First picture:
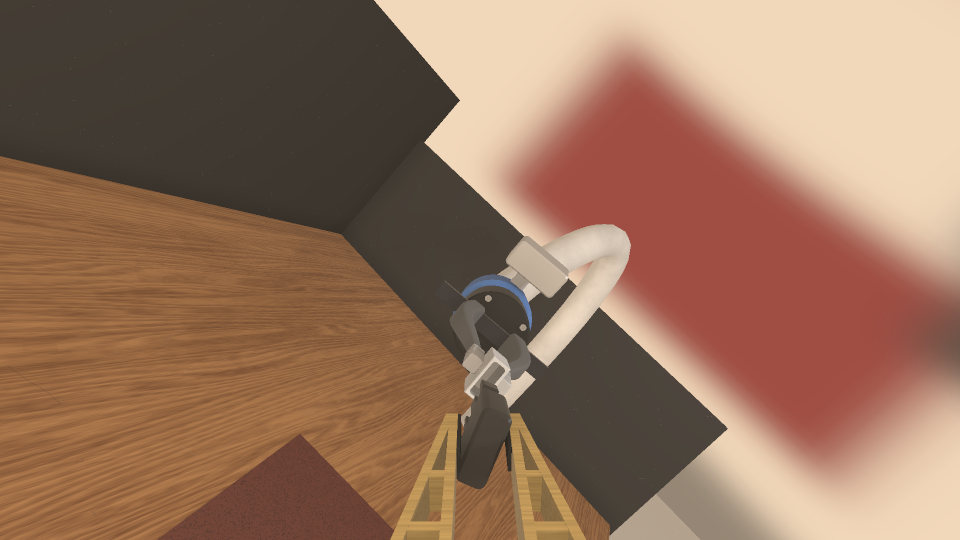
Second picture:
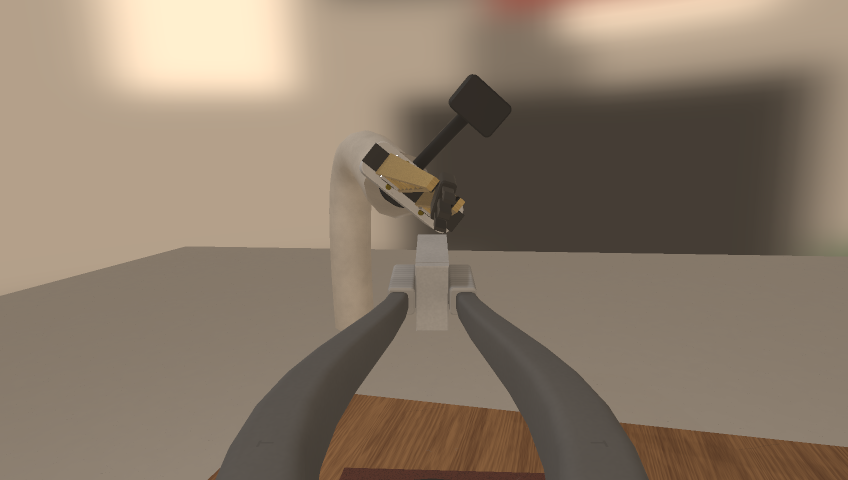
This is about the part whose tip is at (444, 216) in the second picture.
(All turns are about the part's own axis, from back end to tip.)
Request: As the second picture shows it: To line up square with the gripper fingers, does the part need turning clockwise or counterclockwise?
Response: clockwise
